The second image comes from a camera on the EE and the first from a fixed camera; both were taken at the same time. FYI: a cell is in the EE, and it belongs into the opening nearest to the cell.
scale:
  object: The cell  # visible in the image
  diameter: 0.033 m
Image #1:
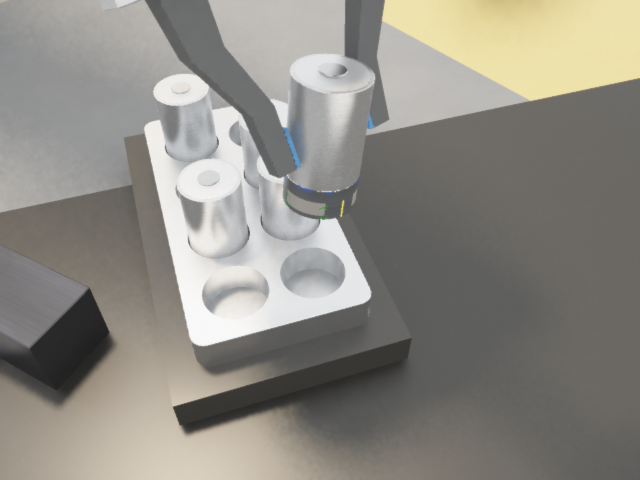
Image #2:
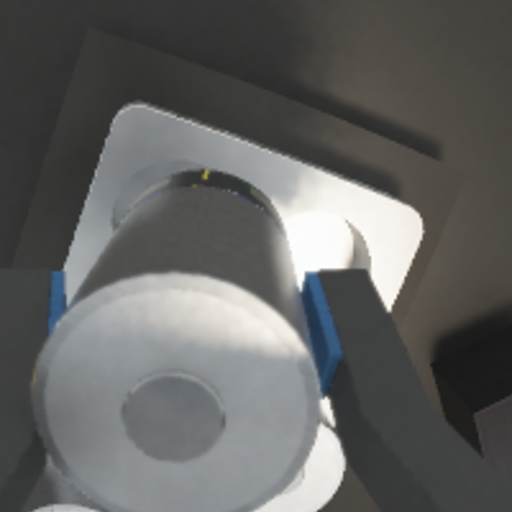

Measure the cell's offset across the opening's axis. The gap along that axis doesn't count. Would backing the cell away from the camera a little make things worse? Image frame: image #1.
No

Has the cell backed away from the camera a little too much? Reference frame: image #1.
No

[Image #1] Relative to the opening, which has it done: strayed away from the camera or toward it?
toward

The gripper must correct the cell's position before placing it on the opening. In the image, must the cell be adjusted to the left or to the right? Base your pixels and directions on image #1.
To the left

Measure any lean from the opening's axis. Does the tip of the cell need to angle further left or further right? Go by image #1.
Further right

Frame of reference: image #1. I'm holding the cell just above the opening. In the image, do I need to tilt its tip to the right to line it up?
Yes

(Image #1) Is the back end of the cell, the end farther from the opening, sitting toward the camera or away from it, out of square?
Away from it

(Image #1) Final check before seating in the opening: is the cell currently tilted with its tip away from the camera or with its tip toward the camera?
It is tilted with its tip 6° toward the camera.
